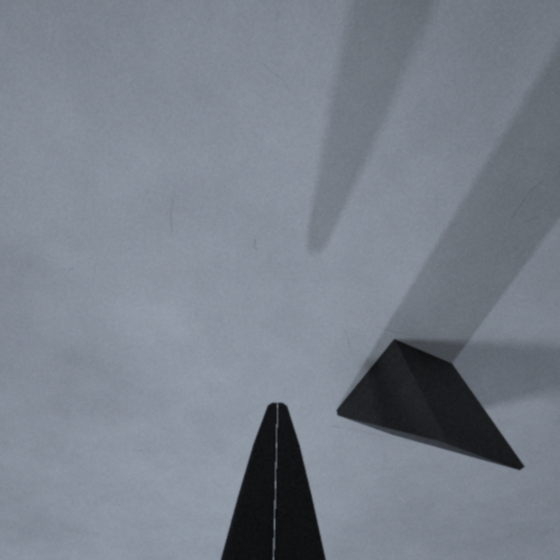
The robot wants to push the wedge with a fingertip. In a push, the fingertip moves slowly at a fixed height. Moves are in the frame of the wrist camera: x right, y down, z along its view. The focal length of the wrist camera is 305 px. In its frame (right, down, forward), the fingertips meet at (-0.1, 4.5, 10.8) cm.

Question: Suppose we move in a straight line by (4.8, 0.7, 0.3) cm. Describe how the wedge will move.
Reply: It slides along with almost no turn.

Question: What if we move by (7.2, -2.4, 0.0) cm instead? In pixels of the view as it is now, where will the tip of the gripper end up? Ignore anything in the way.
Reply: (480, 337)

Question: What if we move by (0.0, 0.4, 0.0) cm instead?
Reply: (276, 418)

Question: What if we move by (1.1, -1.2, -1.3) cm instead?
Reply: (311, 386)

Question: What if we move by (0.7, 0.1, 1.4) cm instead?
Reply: (294, 394)
